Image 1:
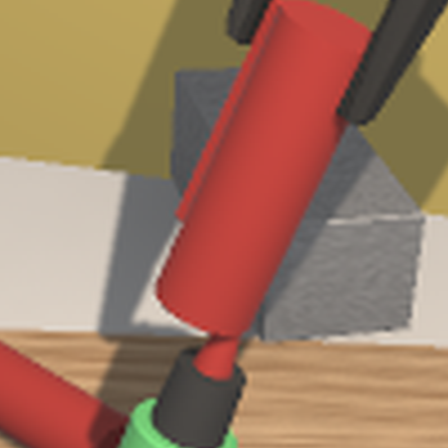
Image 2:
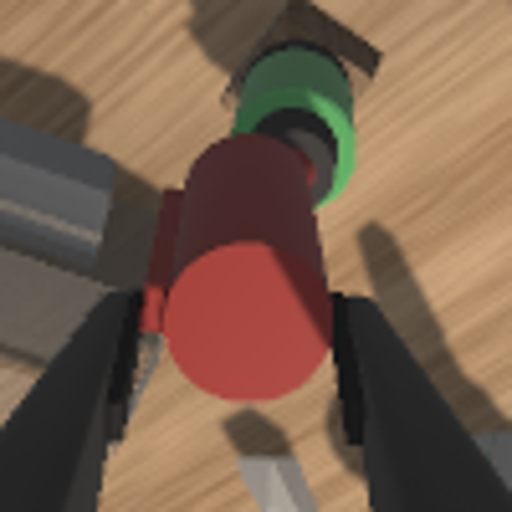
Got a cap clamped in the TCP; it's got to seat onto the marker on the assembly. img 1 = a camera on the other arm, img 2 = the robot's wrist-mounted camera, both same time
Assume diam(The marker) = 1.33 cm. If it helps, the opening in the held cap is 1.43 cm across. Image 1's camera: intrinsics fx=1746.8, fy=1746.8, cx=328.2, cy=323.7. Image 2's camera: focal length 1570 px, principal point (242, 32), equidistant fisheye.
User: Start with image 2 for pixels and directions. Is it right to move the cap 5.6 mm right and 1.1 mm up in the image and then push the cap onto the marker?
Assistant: No. Swing the cap's rear end 2.6° left, pivoting on its leading end. Then make that move, and push it straight on.
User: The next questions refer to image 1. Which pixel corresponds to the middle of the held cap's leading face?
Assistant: (202, 306)
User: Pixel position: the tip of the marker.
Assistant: (230, 326)
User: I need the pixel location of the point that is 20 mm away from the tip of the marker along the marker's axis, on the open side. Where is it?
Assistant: (275, 220)
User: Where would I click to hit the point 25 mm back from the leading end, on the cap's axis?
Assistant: (263, 176)
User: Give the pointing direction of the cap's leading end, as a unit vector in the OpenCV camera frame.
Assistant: [-0.41, 0.81, 0.42]
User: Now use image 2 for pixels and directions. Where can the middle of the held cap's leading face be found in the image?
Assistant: (247, 195)
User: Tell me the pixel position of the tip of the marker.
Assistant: (290, 186)
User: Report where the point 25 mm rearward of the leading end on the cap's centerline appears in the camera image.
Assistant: (248, 249)
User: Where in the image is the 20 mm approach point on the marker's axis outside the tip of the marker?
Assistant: (287, 227)
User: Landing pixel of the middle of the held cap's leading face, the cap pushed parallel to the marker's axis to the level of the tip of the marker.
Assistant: (247, 194)
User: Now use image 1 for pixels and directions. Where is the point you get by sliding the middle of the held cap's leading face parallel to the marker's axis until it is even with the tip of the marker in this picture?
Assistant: (201, 309)
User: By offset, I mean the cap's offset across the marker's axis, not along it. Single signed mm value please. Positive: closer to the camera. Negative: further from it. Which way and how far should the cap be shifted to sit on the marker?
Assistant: 1.7
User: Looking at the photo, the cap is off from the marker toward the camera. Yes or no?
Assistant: No
